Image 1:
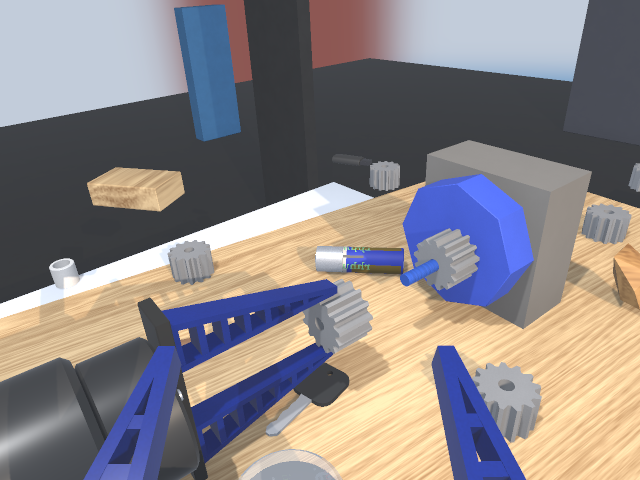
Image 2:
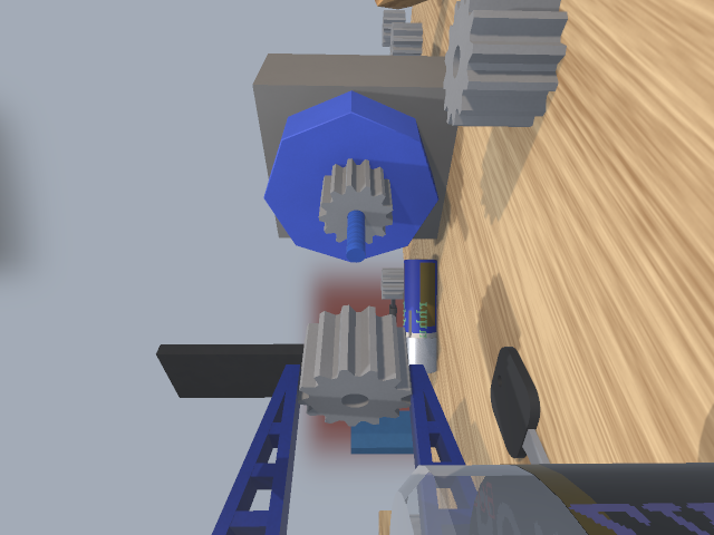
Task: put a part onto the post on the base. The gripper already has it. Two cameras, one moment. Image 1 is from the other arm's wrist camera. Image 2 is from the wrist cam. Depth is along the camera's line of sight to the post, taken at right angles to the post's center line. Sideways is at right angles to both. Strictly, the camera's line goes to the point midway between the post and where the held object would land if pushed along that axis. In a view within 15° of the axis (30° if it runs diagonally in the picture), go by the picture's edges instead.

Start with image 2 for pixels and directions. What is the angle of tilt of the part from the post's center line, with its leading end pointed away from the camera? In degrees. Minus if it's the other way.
0
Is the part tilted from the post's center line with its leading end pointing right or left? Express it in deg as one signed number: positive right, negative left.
0
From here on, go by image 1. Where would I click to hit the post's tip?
(404, 280)
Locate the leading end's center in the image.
(352, 307)
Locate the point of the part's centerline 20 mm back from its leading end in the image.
(323, 322)
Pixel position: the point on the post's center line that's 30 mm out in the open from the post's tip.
(367, 299)
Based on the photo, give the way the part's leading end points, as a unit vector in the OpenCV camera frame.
[0.79, -0.32, 0.52]
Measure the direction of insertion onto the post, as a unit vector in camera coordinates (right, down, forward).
[0.80, -0.32, 0.51]
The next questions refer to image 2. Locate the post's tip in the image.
(356, 255)
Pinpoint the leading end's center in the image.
(355, 338)
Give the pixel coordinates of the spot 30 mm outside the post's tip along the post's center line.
(355, 311)
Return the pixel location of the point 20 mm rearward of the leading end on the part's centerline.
(355, 391)
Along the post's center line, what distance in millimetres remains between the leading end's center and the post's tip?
41 mm
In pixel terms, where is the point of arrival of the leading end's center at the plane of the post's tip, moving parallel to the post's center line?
(356, 255)
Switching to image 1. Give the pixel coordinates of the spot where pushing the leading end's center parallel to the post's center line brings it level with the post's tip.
(404, 280)
